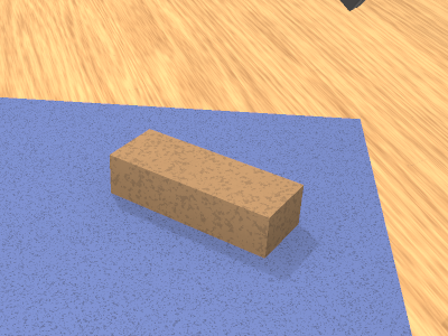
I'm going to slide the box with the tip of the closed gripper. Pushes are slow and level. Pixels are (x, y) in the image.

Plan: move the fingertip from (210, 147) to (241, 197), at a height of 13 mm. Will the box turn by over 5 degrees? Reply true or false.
true
